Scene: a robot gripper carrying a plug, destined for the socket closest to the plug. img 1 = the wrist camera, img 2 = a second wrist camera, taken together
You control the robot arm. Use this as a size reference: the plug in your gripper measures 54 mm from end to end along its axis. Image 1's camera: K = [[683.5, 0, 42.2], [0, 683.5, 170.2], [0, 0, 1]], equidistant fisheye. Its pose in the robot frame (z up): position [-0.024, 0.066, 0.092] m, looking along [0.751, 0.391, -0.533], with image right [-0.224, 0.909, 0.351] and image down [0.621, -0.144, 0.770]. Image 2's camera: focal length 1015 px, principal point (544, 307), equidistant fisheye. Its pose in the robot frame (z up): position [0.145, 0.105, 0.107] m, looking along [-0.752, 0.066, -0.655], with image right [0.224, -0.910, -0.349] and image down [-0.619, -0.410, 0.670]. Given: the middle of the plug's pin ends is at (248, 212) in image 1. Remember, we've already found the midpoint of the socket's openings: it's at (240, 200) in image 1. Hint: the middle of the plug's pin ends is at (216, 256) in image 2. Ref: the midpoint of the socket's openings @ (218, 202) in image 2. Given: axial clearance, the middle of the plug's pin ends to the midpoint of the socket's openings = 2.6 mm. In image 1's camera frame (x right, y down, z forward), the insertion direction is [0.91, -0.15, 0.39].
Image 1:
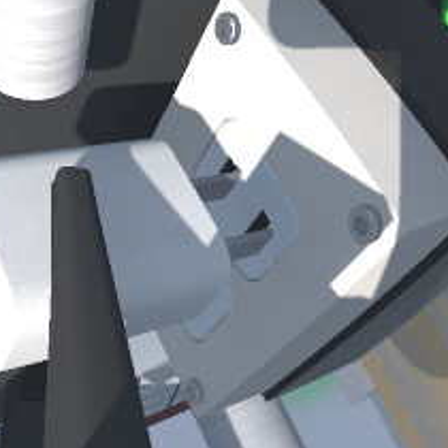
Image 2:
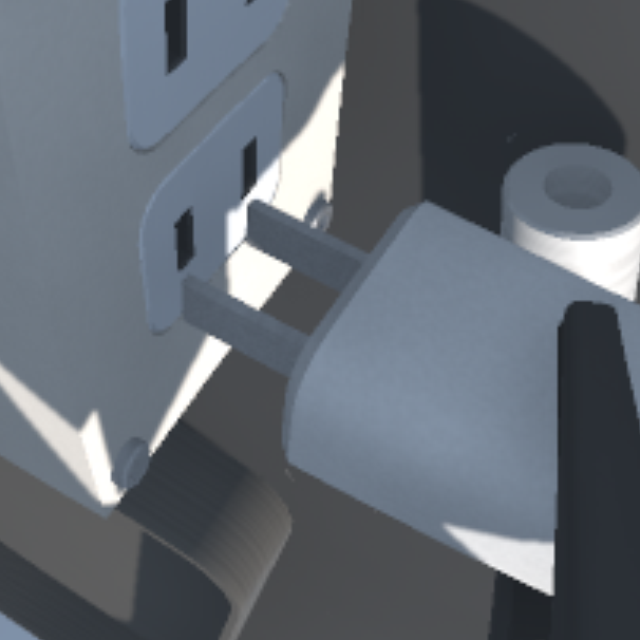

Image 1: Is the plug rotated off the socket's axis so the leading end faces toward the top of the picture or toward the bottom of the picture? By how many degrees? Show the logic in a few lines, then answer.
Leading end at (248, 212)
30 mm back along its center line: (108, 241)
If it were straight, that would be at (105, 245)
The difference has a component of 3.4 px toward the top of the picture
At about 6.28 px/mm, that's 3.4 / 6.28 = 0.5 mm
Its rear end leans asin(0.5 / 30) = 1° that way, so its leading end points toward the bottom of the picture
Answer: Down, 1°

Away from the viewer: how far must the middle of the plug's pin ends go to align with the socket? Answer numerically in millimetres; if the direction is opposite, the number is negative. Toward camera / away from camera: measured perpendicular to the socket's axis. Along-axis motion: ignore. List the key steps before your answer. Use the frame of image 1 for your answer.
Image 1: leading end at (248, 212), socket at (240, 200)
Image 2: leading end at (216, 256), socket at (218, 202)
Let g be the gap along the axis, d the offset away from image 1's camera, and s the offset downward in image 1
s ≈ 2.4 mm
In image 1 it looks -0.9 mm out along the axis: 0.78 g + 0.63 d - 0.01 s = -0.9
In image 2 it looks 5.3 mm across the axis (down is positive): -0.92 d + 0.39 s = 5.3
Solving: g = 2.7 mm, d = -4.7 mm
Answer: 4.7

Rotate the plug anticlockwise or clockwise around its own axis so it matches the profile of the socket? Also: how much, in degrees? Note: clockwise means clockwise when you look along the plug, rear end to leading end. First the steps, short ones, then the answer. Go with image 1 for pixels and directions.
Across its leading end, its midline runs from (229, 181) to (267, 244)
Matched to the socket, that would run from (229, 181) to (267, 244)
So it's rolled about 0°
Answer: 0°

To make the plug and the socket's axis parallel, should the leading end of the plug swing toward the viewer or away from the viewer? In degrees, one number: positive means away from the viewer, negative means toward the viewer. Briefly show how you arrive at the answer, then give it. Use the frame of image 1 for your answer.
If it were straight, the plug would be seen about 51° from end-on
It's seen about 48° from end-on
Its rear end leans 51 - 48 = 3° toward the viewer, so its leading end points away from the viewer
Answer: -3
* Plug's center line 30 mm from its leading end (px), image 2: (466, 384)
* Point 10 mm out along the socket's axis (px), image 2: (296, 239)
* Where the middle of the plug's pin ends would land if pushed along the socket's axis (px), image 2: (196, 247)
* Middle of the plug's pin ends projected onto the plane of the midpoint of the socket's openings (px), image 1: (259, 209)

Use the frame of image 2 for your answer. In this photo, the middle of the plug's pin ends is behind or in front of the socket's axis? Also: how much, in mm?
In front, 0.2 mm
